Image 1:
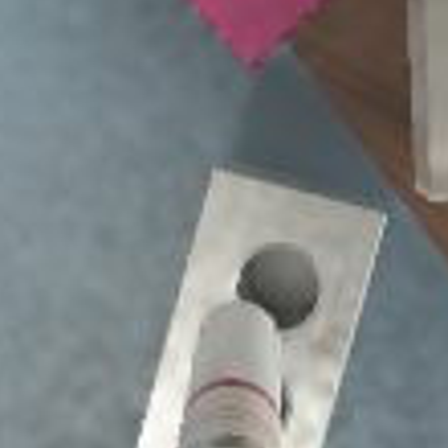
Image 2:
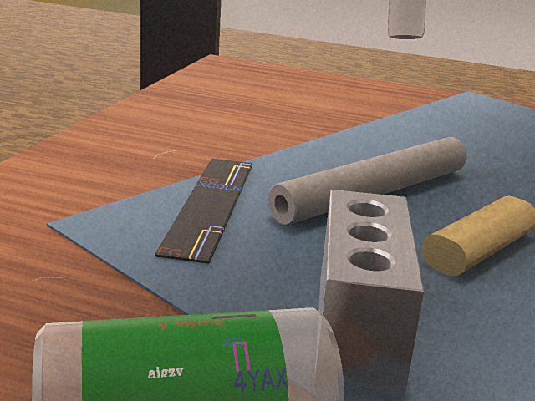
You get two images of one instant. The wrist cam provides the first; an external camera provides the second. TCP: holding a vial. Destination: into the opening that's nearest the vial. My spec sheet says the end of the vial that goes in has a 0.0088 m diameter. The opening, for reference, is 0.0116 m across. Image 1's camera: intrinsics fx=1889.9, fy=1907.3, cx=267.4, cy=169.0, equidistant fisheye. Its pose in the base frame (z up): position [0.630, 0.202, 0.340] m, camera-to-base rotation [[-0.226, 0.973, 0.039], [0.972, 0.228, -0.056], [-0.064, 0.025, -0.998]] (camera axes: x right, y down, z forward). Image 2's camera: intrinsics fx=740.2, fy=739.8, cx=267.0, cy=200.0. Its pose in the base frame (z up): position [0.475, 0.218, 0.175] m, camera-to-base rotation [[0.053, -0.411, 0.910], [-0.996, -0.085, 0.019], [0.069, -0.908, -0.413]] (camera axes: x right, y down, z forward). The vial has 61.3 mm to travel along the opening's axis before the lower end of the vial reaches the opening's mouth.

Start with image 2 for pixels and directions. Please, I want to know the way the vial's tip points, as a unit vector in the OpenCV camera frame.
[0.01, 0.94, 0.34]

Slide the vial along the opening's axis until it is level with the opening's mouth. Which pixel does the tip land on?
(373, 258)

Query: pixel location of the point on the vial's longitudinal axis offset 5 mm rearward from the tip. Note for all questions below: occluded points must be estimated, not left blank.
(406, 15)

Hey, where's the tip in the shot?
(405, 37)

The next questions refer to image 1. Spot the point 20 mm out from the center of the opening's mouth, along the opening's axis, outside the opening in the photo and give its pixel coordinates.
(268, 303)

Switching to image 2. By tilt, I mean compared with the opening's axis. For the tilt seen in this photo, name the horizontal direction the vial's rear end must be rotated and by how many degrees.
Right, 5°

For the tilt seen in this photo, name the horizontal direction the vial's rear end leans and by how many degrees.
Left, 5°

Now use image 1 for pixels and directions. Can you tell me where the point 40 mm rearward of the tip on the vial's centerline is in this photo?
(230, 436)

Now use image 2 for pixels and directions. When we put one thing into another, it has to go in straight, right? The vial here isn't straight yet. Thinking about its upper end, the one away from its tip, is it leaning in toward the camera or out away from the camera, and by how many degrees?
Out away from the camera, 4 degrees.

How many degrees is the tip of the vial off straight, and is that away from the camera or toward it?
4°, toward the camera

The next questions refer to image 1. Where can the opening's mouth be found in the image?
(277, 289)

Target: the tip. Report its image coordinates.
(237, 339)

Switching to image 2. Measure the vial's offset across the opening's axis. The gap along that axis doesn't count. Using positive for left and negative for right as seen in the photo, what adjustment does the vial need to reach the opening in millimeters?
+0.7 mm

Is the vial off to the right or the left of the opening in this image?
The right

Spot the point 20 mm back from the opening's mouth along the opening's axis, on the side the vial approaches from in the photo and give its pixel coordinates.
(380, 192)

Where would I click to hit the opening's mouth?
(370, 258)

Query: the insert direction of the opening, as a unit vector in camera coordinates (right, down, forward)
[-0.07, 0.91, 0.41]

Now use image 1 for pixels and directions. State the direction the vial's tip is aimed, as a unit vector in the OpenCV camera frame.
[0.00, -0.12, 0.99]

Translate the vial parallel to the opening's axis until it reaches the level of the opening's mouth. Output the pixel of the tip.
(272, 289)

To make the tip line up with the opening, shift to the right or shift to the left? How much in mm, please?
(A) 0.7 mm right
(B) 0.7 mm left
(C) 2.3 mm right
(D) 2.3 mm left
A

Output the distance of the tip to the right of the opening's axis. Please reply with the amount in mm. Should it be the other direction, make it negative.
-0.7
